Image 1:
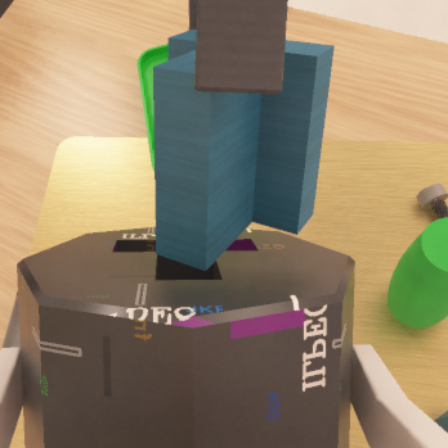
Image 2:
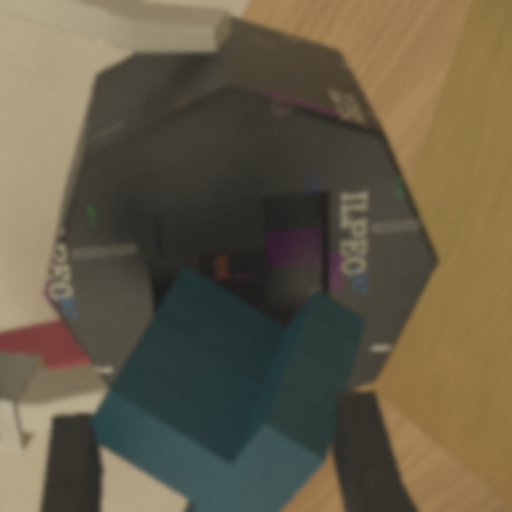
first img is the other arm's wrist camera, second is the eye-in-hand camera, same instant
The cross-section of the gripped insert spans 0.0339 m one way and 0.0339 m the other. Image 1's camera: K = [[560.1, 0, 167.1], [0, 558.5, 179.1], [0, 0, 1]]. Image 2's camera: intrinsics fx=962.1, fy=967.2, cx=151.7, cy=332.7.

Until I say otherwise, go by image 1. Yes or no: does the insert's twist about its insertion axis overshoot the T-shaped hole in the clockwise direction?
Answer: Yes
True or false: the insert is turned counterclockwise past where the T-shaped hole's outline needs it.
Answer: False
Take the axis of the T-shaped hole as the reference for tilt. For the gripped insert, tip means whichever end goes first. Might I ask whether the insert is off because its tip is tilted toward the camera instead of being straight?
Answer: No
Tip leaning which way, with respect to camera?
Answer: Away from the camera.
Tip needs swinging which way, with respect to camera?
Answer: Toward the camera.
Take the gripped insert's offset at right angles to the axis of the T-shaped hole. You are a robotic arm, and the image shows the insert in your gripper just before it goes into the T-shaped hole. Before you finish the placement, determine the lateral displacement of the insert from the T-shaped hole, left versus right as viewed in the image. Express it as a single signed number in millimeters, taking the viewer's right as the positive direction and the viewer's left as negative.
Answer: +7 mm
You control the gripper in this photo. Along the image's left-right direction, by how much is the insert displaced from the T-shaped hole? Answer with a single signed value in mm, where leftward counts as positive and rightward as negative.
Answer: -7 mm
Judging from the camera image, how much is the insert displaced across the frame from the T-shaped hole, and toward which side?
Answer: 7 mm toward the right
